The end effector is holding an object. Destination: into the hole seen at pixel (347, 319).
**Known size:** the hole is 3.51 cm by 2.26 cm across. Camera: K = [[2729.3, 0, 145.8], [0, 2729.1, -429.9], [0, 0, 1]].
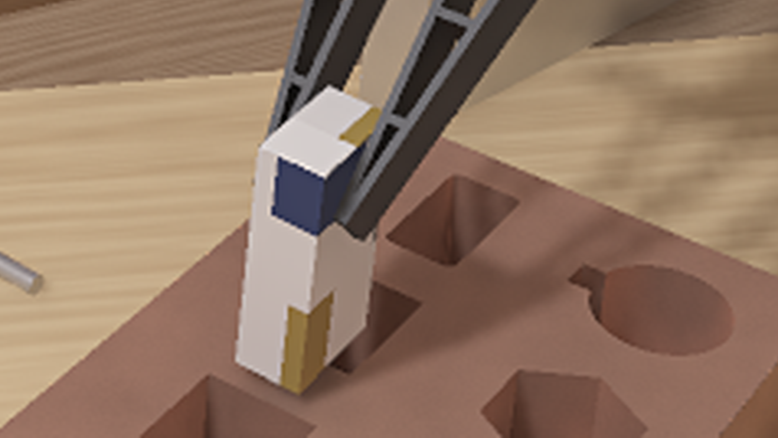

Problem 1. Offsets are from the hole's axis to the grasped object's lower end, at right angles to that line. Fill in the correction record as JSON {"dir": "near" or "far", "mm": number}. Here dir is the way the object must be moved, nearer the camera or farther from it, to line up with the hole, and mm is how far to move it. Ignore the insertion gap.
{"dir": "far", "mm": 17.7}

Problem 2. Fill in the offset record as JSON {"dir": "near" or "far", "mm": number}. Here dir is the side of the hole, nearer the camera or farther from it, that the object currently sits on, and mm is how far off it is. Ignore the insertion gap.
{"dir": "near", "mm": 17.7}

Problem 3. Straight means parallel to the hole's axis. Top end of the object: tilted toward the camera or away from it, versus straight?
Toward

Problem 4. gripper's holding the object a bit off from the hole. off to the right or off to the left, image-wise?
to the left

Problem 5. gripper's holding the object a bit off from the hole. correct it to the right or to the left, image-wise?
to the right

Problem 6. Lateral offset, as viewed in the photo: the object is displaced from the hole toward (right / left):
Left
